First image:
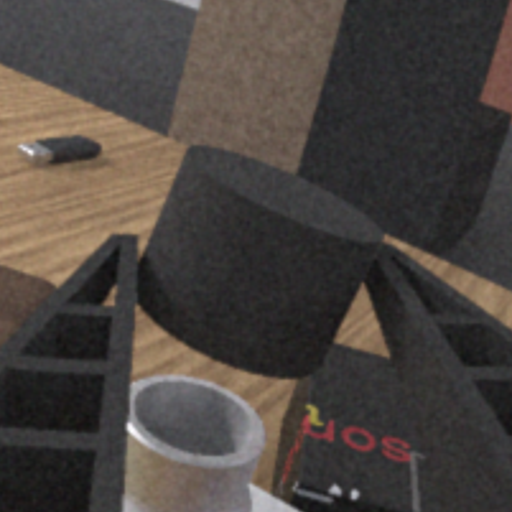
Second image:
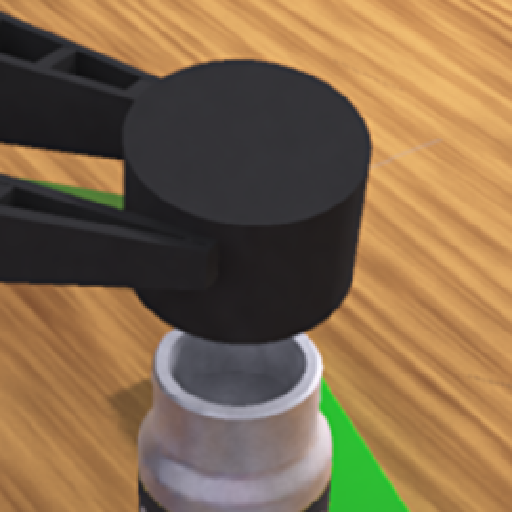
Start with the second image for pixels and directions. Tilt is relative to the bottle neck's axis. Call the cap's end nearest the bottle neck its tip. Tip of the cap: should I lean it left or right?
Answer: Right.
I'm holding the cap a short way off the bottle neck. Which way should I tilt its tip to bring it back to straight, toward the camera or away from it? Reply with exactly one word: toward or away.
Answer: toward
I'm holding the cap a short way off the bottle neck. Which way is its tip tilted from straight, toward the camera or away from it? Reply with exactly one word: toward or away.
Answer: away
